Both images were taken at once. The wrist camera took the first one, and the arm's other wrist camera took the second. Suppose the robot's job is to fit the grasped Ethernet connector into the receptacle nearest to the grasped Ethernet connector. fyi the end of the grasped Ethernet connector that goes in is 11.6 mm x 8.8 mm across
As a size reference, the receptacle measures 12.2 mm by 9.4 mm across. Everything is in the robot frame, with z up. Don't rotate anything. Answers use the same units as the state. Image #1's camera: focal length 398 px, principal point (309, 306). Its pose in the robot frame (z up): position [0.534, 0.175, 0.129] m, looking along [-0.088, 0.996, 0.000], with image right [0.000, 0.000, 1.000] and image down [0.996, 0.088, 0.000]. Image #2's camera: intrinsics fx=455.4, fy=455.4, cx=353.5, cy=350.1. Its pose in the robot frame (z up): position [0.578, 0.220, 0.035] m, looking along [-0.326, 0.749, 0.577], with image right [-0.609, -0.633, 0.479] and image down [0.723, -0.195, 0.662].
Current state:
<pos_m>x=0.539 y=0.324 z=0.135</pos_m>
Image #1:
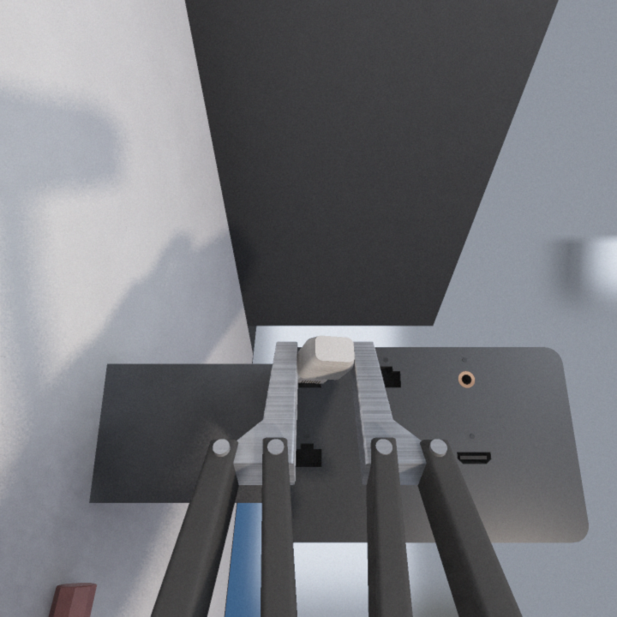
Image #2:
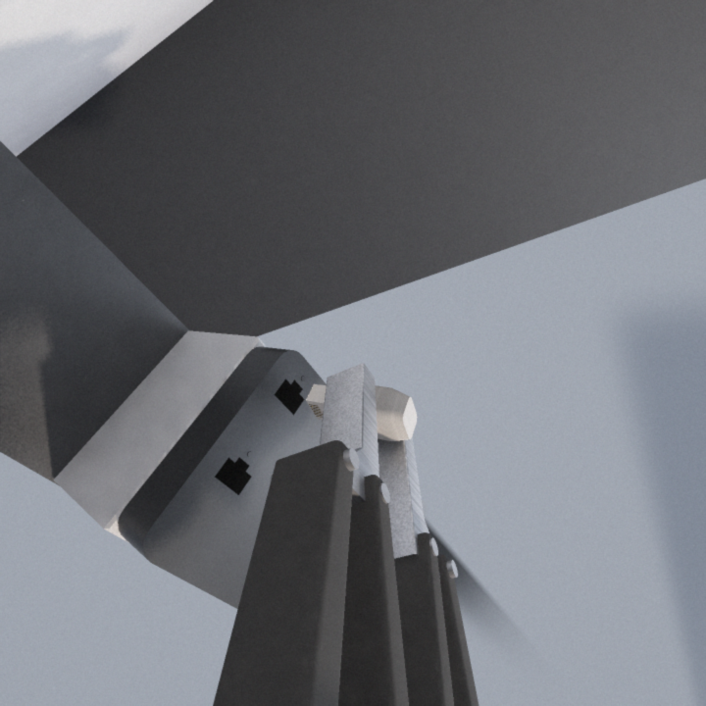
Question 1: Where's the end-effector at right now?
x=0.539 y=0.324 z=0.135
